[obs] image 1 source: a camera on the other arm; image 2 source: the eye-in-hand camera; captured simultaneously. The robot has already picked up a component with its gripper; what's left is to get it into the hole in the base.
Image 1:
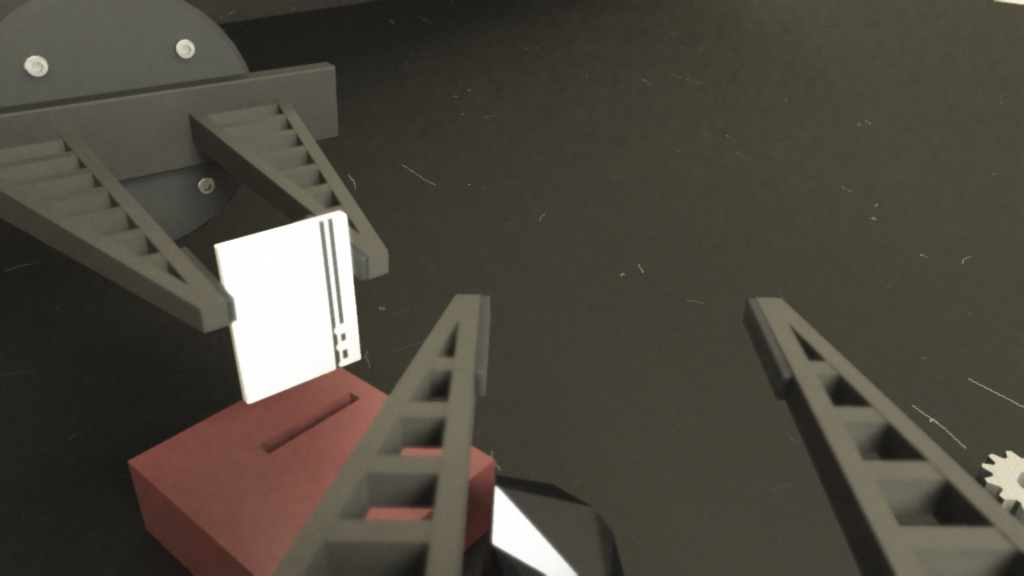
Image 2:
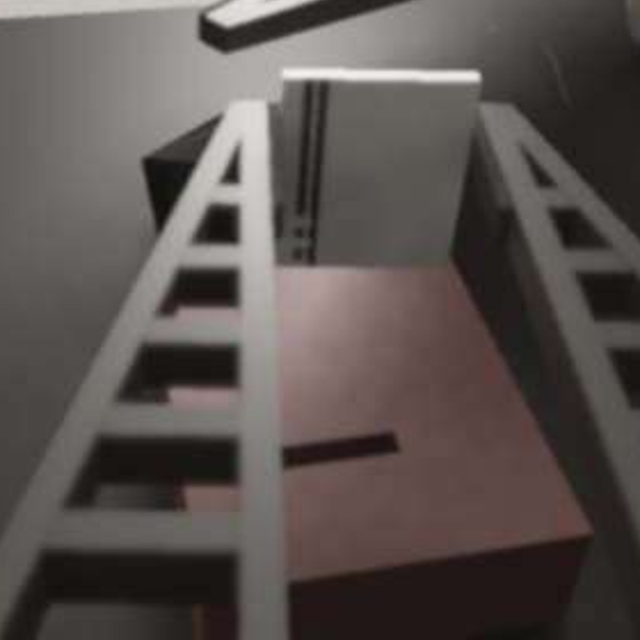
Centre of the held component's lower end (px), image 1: [304, 378]
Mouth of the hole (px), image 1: [311, 421]
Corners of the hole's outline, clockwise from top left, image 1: [258, 446], [349, 392], [360, 398], [268, 453]
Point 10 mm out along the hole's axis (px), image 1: [307, 385]
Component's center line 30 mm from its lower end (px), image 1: [284, 238]
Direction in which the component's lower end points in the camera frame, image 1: [0.00, 0.88, 0.47]
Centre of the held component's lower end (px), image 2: [359, 263]
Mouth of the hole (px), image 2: [309, 454]
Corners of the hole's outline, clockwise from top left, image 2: [216, 455], [393, 431], [401, 452], [221, 478]
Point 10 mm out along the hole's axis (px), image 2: [313, 405]
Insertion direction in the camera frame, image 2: [-0.01, 0.84, 0.54]
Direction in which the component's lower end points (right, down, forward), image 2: [-0.01, 0.81, 0.58]
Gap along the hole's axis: 23.0 mm
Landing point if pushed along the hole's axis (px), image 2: [347, 378]
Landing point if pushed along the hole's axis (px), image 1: [315, 467]
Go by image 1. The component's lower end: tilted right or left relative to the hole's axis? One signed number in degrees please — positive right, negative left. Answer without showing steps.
1
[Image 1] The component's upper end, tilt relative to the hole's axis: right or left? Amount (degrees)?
Left, 1°
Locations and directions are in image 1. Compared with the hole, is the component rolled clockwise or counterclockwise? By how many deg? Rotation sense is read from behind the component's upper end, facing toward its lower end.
Clockwise, 11°
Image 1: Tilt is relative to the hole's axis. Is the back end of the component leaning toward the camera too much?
No
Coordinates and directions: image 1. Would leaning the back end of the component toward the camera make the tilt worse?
No
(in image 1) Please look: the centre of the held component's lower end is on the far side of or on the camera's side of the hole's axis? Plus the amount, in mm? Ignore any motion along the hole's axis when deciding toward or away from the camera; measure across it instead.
Camera's side, 15.3 mm
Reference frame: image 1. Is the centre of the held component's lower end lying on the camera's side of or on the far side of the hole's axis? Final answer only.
Camera's side
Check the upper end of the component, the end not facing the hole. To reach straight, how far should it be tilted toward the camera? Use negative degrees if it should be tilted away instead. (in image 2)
-3°
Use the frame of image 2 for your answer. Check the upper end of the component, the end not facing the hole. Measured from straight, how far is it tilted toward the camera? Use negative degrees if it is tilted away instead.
3°
